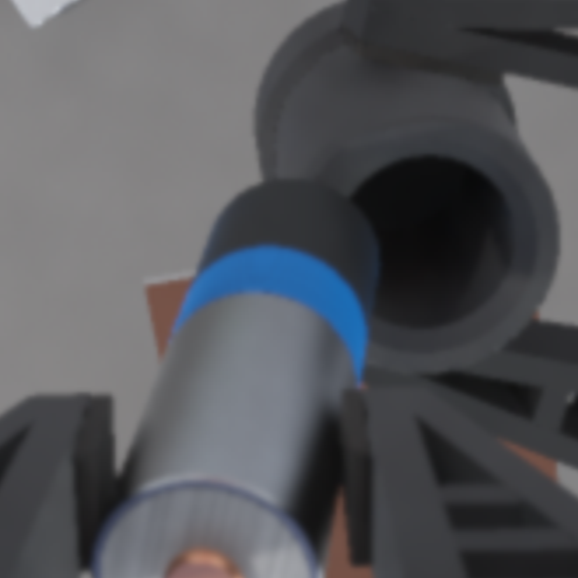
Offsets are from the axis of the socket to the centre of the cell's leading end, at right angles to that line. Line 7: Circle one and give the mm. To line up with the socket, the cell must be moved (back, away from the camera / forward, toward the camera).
Back, away from the camera, 3 mm

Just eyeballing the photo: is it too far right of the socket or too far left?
It's too far left.

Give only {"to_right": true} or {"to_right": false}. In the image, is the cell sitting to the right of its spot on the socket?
{"to_right": false}

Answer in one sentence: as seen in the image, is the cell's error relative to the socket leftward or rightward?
Its error is leftward.

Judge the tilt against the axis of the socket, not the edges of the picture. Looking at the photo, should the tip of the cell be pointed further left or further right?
It should be pointed further left.

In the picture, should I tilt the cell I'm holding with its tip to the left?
Yes

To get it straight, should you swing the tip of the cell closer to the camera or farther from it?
farther

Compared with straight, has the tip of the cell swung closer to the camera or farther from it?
closer

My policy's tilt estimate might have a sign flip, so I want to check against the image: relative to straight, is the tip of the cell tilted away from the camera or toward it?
The tip is tilted toward the camera.
